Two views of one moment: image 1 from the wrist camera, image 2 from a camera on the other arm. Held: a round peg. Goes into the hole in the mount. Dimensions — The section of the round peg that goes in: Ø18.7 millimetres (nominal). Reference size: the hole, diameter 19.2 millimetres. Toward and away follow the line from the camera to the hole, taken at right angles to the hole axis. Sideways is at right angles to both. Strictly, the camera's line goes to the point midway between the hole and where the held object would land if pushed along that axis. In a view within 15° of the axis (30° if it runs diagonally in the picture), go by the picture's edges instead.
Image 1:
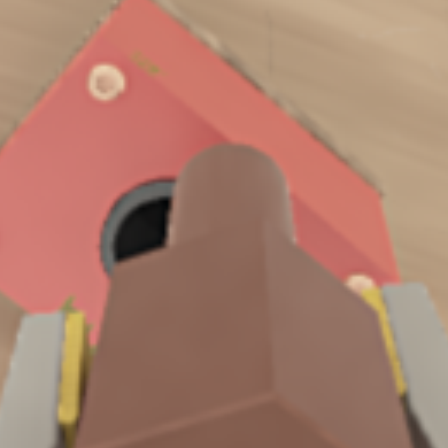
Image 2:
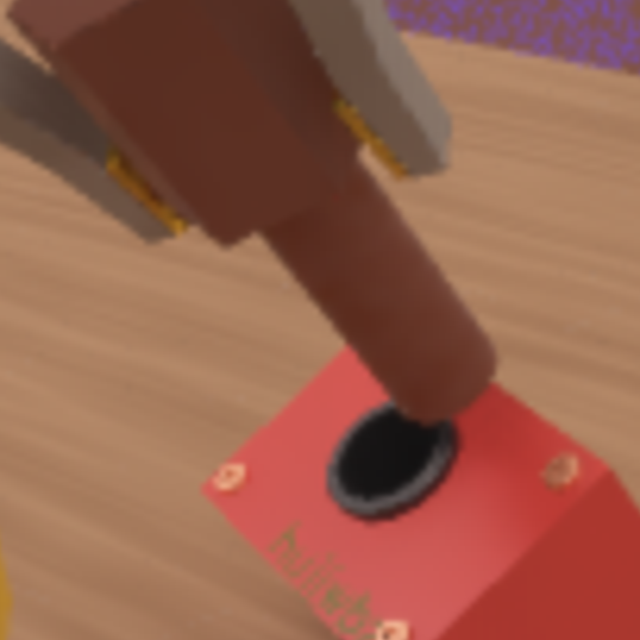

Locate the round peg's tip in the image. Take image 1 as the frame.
[231, 197]
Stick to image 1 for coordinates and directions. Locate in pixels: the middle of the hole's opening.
[168, 250]
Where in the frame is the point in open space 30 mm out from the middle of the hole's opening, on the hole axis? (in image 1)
[152, 326]
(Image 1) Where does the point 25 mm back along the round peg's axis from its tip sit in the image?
[231, 258]
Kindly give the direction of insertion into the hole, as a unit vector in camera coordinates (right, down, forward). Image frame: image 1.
[0.02, -0.48, 0.88]
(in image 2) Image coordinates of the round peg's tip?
[445, 375]
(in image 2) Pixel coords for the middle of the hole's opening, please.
[387, 452]
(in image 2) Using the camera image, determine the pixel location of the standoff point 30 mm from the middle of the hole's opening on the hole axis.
[290, 338]
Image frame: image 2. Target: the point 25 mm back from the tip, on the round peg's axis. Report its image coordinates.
[372, 278]
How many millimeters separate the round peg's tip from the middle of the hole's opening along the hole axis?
3.9 mm
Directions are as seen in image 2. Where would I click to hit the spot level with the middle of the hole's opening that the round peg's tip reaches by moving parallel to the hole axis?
[456, 390]
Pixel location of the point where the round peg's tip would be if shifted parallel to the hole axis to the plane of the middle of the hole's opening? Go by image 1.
[232, 189]
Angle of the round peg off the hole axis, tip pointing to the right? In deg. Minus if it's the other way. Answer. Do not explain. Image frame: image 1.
-2
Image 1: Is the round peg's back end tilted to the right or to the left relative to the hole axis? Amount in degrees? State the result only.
right, 2°
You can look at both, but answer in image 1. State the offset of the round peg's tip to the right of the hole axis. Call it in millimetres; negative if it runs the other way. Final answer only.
+8.8
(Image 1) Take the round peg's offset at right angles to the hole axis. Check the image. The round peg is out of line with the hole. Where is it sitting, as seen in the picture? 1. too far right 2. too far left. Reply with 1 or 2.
1
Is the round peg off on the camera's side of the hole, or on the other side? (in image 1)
the camera's side
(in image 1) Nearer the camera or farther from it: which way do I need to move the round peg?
Farther from it.
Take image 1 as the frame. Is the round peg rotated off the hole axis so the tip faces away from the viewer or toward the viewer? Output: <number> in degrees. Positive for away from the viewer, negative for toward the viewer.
-1
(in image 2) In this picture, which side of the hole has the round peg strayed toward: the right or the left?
It has strayed toward the right.
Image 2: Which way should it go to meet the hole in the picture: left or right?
Left
